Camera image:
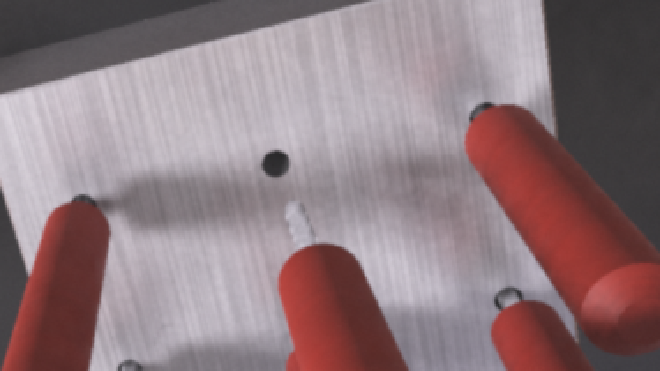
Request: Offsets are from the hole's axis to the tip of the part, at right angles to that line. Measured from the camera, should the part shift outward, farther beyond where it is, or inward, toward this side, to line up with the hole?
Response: Inward
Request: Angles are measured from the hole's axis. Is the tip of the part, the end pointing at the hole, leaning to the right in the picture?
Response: No
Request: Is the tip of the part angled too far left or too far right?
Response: Too far left
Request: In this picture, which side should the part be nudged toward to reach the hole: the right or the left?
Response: It should be nudged toward the left.
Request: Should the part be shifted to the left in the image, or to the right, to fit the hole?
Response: It should be shifted to the left.
